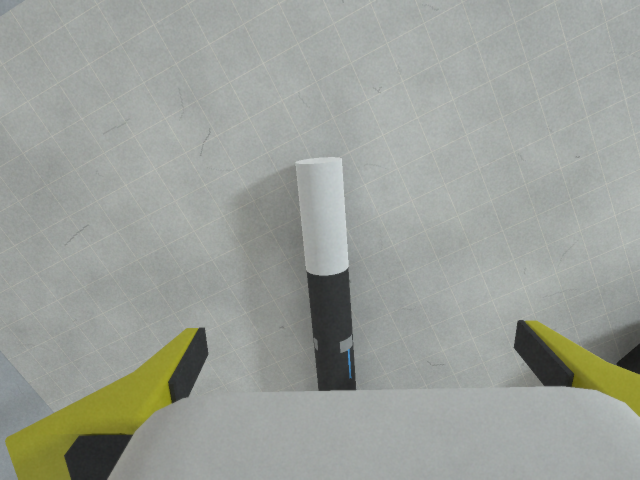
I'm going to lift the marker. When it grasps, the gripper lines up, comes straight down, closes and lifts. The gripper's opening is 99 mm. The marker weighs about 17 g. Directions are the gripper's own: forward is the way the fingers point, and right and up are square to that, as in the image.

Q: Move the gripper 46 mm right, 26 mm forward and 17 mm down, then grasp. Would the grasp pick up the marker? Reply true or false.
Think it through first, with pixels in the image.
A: Open fingertips: [345, 338] and [597, 333]
Their height above the table: 11 mm
Way in: a finger hits the marker at [334, 354].
Answer: false
